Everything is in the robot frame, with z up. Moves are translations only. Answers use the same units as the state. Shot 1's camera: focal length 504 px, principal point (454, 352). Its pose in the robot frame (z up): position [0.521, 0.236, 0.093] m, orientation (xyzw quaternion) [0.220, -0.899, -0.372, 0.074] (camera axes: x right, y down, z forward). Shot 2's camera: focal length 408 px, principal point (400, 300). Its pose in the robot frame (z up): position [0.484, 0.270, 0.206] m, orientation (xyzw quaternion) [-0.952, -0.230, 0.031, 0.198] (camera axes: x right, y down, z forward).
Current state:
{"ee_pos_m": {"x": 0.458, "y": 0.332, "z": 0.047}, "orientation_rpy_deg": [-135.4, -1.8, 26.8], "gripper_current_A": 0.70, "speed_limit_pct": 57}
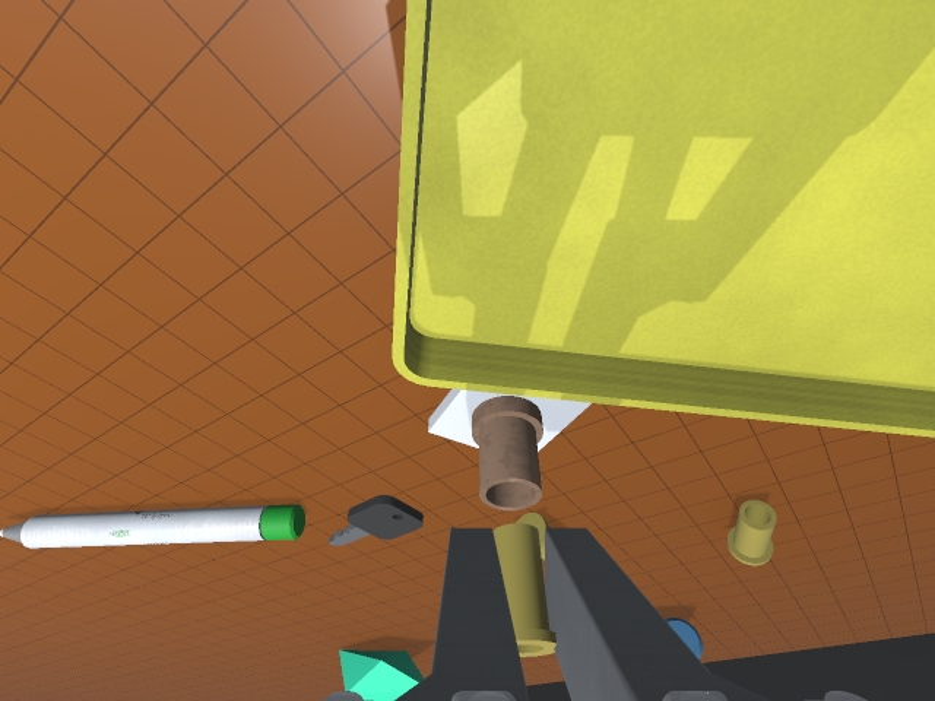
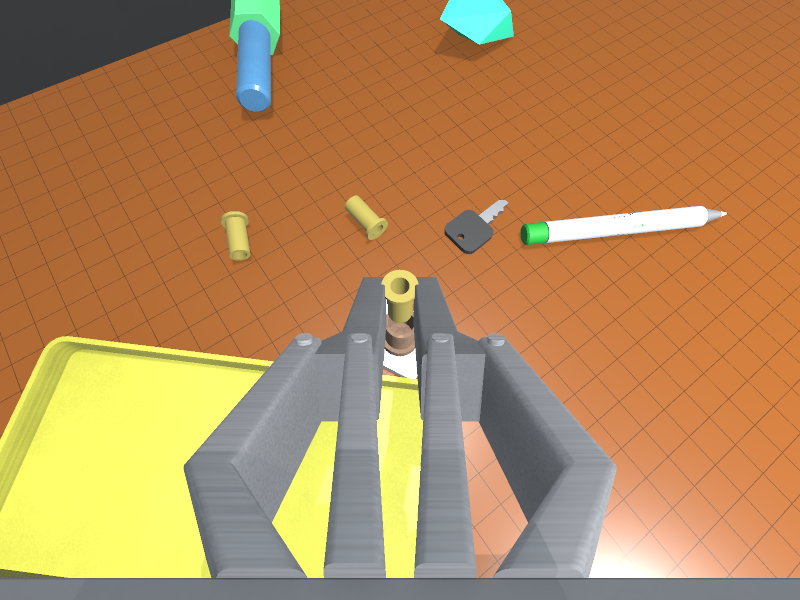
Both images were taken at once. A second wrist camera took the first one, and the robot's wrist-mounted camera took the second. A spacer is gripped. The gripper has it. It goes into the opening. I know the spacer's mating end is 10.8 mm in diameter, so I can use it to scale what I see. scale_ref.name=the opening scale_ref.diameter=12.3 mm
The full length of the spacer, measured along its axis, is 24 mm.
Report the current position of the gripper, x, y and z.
{"x": 0.458, "y": 0.332, "z": 0.047}

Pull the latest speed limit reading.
57%

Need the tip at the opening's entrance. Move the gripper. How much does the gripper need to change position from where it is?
{"x": 0.002, "y": -0.001, "z": -0.009}
